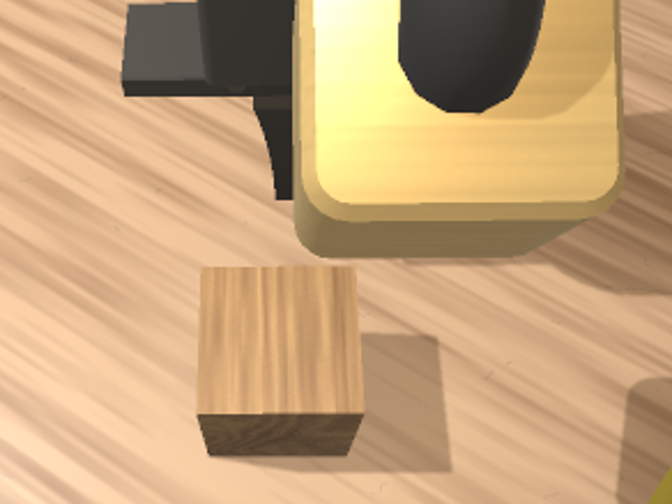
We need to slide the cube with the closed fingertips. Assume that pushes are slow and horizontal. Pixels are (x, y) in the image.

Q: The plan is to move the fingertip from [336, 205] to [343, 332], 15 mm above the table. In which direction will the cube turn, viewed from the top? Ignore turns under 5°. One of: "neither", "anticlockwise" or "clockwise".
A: clockwise
